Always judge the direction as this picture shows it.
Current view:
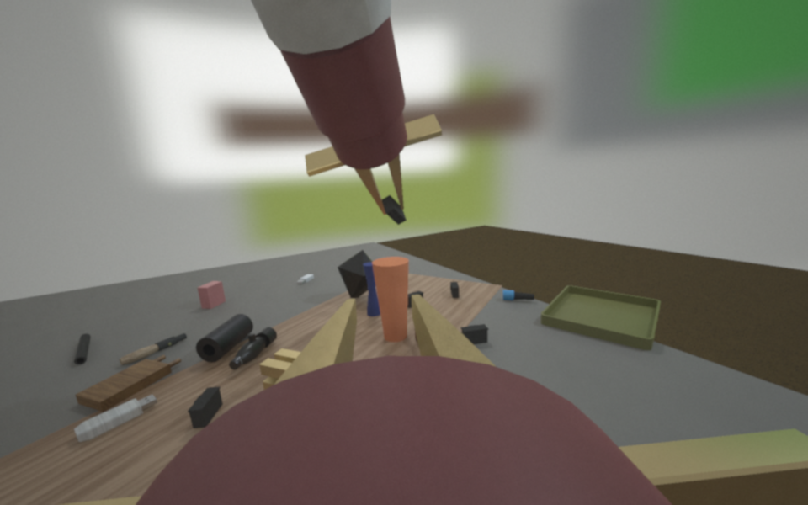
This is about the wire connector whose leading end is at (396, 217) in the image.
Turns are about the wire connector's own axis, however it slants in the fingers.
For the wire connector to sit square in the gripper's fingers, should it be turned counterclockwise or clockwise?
Clockwise
